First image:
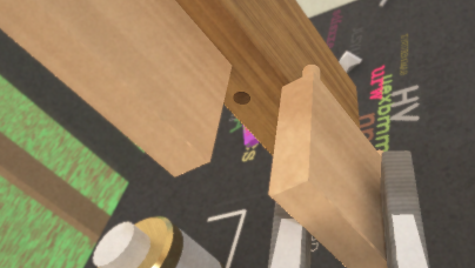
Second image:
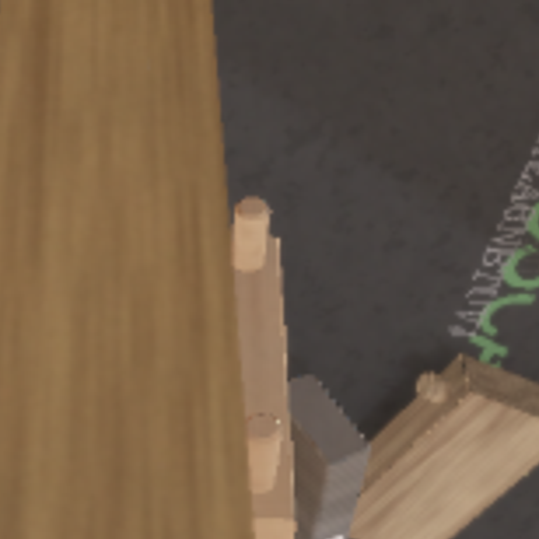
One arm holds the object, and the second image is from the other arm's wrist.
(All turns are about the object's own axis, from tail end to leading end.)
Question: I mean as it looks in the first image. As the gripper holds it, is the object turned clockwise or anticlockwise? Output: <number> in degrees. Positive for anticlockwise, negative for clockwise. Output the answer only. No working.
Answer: 30
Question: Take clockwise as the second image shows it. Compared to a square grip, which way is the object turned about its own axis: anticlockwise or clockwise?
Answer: Clockwise
